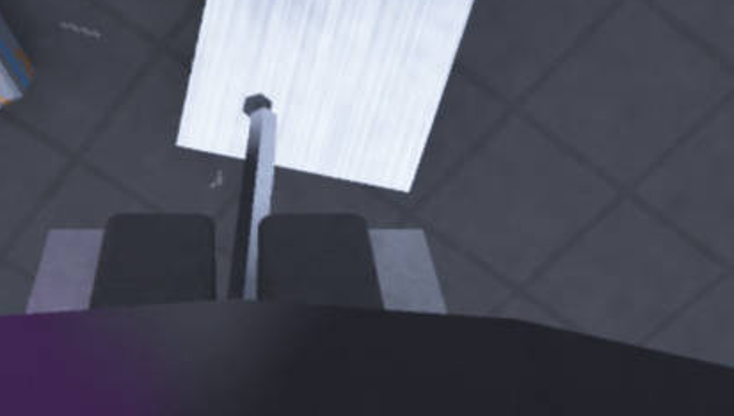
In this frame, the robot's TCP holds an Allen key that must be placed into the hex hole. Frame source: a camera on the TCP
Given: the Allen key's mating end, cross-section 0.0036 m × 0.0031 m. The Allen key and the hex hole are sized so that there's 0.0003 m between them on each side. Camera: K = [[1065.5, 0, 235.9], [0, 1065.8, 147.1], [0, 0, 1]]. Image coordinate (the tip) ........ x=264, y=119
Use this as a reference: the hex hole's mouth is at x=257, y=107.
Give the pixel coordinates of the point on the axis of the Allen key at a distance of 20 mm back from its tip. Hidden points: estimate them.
x=254, y=213

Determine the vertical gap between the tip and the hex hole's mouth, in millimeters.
12.0

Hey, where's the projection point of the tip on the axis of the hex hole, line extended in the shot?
x=256, y=152

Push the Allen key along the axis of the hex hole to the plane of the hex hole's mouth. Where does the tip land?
x=265, y=76

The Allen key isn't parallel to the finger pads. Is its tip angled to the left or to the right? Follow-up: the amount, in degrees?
4° right

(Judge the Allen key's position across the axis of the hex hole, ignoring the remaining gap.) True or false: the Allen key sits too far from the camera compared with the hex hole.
False

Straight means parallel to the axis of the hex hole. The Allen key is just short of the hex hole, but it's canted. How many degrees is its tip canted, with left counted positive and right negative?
-2°

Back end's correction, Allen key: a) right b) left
a

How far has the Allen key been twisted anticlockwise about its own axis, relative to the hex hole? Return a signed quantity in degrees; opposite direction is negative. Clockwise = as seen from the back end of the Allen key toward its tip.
12
